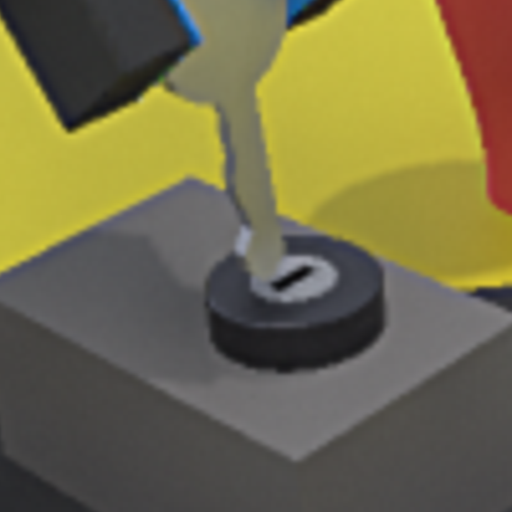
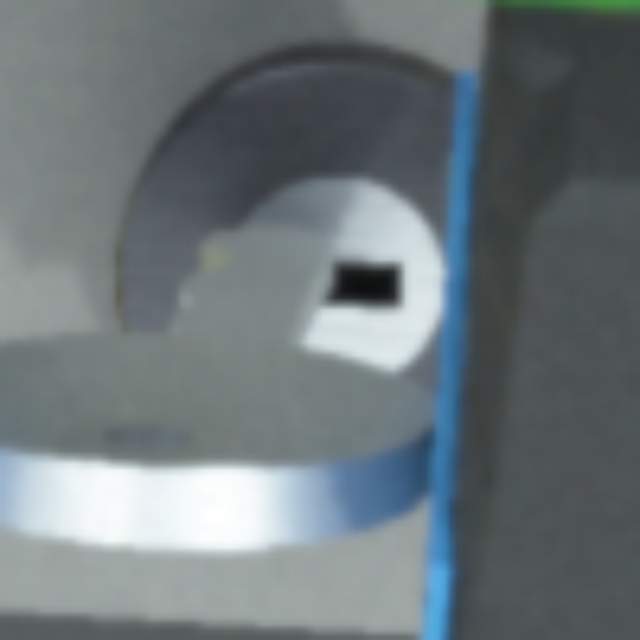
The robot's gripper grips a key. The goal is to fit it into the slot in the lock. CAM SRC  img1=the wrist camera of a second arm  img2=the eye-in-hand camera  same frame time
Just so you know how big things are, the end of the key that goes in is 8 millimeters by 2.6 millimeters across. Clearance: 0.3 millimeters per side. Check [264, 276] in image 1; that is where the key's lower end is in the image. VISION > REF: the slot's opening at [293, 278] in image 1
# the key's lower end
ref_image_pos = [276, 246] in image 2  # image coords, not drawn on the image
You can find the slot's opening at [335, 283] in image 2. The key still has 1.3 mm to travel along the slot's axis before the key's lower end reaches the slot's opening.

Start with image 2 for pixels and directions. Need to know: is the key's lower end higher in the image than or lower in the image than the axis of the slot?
Higher
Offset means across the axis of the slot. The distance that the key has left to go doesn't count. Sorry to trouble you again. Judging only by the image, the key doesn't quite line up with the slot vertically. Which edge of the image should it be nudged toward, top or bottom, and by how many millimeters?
Bottom, 2.7 mm
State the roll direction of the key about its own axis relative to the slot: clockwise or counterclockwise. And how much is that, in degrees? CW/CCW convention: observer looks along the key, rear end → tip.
1 degree clockwise
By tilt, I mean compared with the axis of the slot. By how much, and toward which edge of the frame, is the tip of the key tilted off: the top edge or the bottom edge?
2° toward the bottom edge
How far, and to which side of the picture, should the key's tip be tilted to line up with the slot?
3° to the left
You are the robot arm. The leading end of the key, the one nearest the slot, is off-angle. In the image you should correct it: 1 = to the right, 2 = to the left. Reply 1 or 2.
2
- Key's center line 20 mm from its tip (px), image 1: [244, 167]
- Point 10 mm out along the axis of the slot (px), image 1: [287, 224]
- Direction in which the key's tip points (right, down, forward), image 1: [0.14, 0.90, 0.41]
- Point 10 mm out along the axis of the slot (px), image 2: [328, 323]
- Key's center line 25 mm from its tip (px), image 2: [224, 334]
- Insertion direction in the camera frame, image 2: [0.07, -0.37, 0.93]
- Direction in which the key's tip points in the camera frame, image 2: [0.12, -0.33, 0.94]
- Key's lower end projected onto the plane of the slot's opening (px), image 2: [277, 241]
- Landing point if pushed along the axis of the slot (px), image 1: [264, 283]
